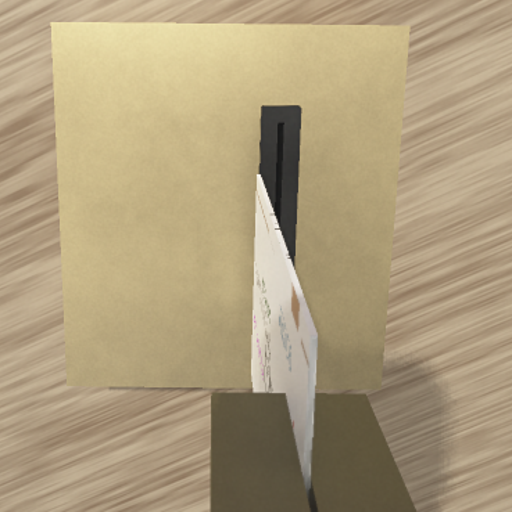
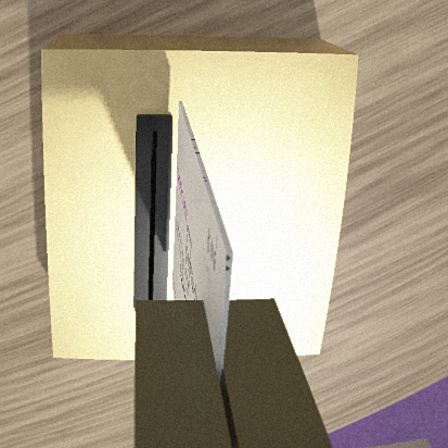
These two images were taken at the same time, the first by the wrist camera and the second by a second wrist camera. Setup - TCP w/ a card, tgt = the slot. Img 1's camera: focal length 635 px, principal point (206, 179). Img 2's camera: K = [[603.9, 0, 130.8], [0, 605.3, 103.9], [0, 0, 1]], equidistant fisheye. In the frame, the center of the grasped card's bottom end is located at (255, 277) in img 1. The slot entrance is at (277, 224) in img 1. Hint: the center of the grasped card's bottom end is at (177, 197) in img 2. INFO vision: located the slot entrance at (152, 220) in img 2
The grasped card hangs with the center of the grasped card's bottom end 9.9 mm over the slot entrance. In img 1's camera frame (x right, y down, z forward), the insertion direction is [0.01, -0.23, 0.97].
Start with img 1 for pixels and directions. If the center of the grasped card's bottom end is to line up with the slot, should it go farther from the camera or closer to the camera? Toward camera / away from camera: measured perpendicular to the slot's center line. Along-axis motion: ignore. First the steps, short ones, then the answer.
Img 1: tip at (255, 277), slot at (277, 224)
Img 2: tip at (177, 197), slot at (152, 220)
Let g be the gap along the axis, d the offset away from img 1's camera, and s the offset to the right in img 1
s ≈ -9.0 mm
In img 1 it looks 11.0 mm out along the axis: 0.31 g + 0.95 d + 0.08 s = 11.0
In img 2 it looks -5.7 mm out along the axis: 0.41 g - 0.9 d + 0.17 s = -5.7
Solving: g = 9.9 mm, d = 9.1 mm
=> closer
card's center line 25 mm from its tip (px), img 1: (263, 319)
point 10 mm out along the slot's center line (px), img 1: (281, 235)
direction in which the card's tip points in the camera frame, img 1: [0.01, -0.23, 0.97]
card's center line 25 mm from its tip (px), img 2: (184, 237)
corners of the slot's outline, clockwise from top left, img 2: (151, 133), (157, 133), (153, 298), (147, 298)
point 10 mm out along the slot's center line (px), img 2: (153, 235)
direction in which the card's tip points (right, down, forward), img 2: [0.01, -0.23, 0.97]
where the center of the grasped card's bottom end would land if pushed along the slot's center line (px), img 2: (174, 185)
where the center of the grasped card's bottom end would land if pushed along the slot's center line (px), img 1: (252, 263)
